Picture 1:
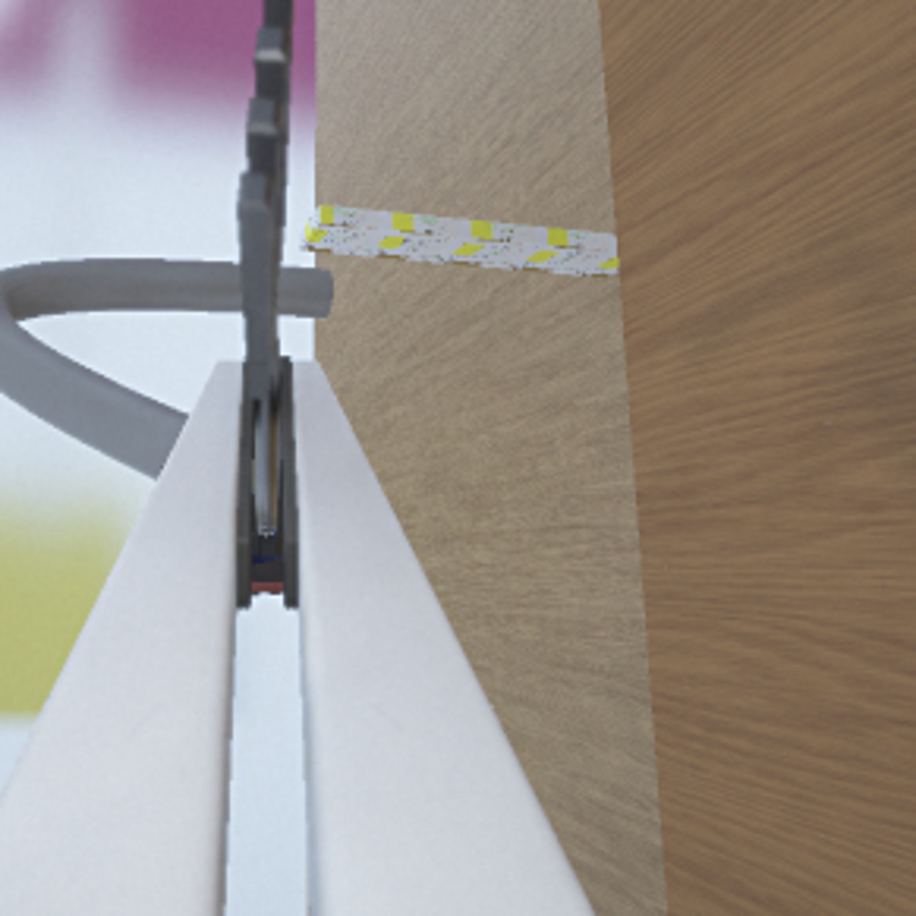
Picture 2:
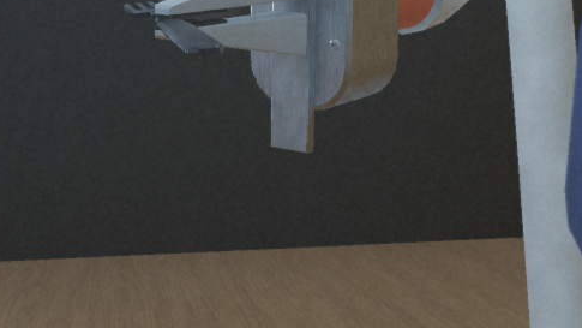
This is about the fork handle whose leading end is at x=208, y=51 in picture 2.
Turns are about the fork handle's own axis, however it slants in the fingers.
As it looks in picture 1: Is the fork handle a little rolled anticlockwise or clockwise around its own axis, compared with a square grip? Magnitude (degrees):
5.3° clockwise
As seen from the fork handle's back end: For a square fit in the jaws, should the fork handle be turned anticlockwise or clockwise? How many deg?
5.3° anticlockwise
